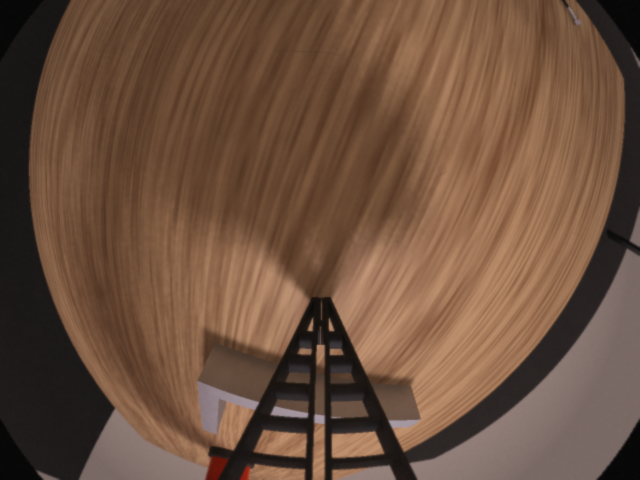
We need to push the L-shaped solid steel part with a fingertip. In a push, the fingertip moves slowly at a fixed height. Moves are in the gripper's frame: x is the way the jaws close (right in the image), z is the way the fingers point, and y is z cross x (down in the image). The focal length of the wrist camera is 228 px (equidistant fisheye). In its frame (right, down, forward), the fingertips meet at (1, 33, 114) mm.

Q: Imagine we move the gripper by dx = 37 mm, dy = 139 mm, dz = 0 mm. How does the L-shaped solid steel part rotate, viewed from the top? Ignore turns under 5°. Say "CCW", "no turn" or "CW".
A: CW

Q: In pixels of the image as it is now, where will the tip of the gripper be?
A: (359, 415)

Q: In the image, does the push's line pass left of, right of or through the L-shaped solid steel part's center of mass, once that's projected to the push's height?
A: Right of it
